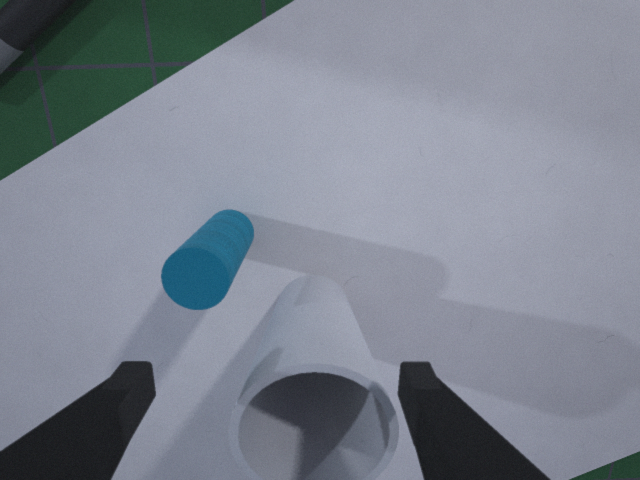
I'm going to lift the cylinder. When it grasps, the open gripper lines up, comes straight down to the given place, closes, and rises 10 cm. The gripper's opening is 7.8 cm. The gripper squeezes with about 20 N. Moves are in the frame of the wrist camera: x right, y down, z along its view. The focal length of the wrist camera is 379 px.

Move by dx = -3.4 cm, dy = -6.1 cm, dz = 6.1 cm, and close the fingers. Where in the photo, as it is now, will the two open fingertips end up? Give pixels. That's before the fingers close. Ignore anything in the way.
(139, 204) and (302, 206)

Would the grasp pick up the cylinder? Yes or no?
No

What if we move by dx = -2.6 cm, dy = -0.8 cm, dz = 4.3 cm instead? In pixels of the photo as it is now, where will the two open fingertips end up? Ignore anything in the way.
(139, 323) and (319, 323)

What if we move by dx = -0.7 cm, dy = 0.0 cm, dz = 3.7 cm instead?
(175, 346) and (362, 346)

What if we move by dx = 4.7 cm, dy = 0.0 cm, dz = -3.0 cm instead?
(297, 424) and (616, 423)

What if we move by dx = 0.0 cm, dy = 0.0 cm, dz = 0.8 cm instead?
(165, 370) and (393, 370)
